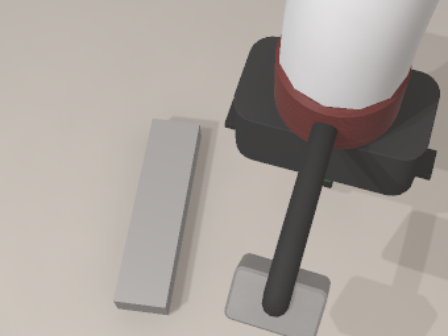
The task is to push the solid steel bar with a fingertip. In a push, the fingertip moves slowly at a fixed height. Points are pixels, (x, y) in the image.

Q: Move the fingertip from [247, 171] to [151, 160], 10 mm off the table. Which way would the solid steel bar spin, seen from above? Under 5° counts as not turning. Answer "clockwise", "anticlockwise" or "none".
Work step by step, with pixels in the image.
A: In the image, it goes mostly left.
The center of mass is at [160, 213].
The push's line passes above the center of mass.
Pushing left, above the center of mass, turns it counterclockwise.
Answer: anticlockwise
